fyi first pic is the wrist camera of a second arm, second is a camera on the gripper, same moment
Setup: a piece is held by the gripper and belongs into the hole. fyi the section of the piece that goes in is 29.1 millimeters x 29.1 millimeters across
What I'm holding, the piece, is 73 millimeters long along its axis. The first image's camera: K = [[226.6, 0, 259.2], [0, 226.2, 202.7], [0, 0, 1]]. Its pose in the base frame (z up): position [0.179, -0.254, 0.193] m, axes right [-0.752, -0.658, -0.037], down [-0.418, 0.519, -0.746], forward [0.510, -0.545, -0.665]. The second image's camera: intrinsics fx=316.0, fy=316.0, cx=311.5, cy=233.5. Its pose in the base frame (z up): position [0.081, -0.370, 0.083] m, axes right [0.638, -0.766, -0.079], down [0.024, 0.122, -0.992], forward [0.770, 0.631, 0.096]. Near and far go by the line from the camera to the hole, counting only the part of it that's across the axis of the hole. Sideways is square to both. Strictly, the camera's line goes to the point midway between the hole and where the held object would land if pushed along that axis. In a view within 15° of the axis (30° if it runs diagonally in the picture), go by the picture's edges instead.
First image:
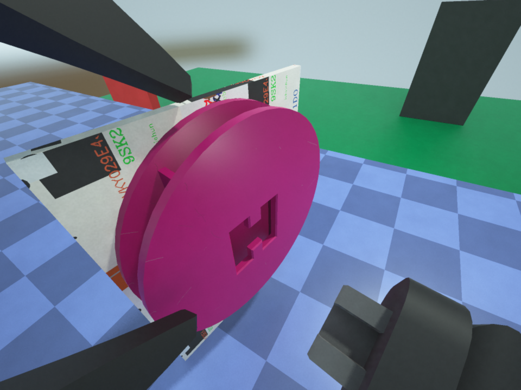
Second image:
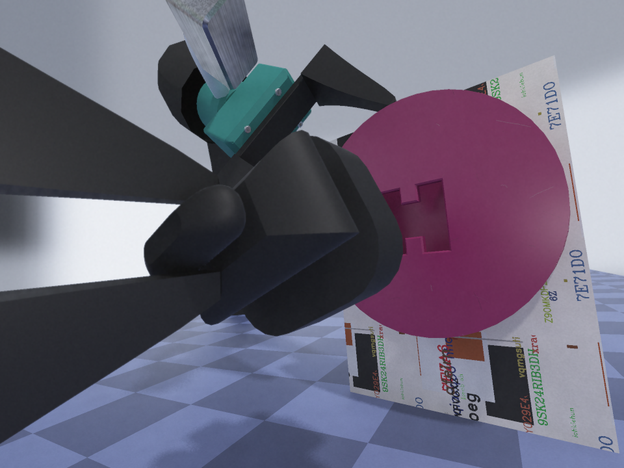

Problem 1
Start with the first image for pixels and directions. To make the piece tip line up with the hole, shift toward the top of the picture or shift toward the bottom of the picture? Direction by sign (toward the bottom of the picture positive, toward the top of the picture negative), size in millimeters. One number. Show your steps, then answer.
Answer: Tip at (326,319), hole at (257,235)
Gap along the axis ≈ 47.8 mm
Pushed straight in, it lands at (244,257)
Its miss has a component of 25.6 px toward the bottom of the picture
Scale that way ≈ 1.92 px/mm
Offset = 25.6 / 1.92 = 13.3 mm
Answer: -13.3
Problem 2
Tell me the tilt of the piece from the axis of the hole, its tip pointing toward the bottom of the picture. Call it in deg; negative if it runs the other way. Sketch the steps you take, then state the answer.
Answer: Tip at (326,319)
30 mm back along its center line: (403,373)
If it were straight, that would be at (403,377)
The difference has a component of 3.4 px toward the top of the picture
At about 2.93 px/mm, that's 3.4 / 2.93 = 1.2 mm
Its rear end leans asin(1.2 / 30) = 2° that way, so its tip points toward the bottom of the picture
Answer: 2
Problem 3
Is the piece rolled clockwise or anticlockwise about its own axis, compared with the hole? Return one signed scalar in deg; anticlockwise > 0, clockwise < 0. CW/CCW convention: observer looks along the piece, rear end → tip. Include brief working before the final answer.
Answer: Across its tip, its midline runs from (309,350) to (341,290)
Matched to the hole, that would run from (310,349) to (340,293)
So it's rolled about 23° anticlockwise
Answer: 23
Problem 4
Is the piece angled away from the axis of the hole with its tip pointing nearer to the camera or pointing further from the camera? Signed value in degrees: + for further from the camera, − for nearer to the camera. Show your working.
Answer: If it were straight, the piece would be seen about 86° from end-on
It's seen about 89° from end-on
Its rear end leans 89 - 86 = 3° further from the camera, so its tip points nearer to the camera
Answer: -3
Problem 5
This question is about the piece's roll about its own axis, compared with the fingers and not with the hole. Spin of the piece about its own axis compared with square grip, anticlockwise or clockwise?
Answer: Anticlockwise
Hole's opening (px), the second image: (410,219)
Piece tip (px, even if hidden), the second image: (340,238)
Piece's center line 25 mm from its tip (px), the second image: (302,238)
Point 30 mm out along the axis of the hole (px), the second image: (382,215)
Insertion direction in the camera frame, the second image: [0.64, 0.02, 0.77]
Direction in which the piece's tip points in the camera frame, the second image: [0.60, 0.01, 0.80]
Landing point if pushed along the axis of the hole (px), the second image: (393,239)
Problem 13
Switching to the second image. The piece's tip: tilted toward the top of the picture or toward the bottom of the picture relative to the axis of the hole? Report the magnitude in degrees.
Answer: 0 degrees
